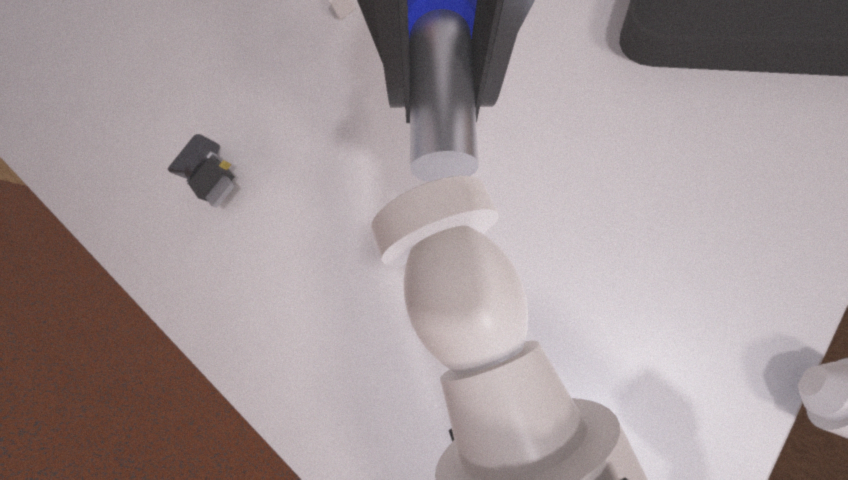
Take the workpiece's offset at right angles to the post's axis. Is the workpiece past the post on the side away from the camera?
No

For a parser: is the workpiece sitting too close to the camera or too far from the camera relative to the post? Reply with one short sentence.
It is too close to the camera.

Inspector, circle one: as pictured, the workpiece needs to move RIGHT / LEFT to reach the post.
Right

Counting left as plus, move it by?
-4.4 mm

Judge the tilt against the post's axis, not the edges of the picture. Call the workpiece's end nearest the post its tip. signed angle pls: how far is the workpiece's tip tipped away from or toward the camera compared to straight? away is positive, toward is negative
+4°

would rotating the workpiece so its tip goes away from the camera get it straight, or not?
no

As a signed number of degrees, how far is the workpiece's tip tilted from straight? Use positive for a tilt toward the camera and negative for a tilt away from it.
-4°

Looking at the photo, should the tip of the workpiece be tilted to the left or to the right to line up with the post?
To the right.

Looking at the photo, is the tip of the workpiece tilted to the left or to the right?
To the left.

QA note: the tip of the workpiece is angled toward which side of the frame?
Left
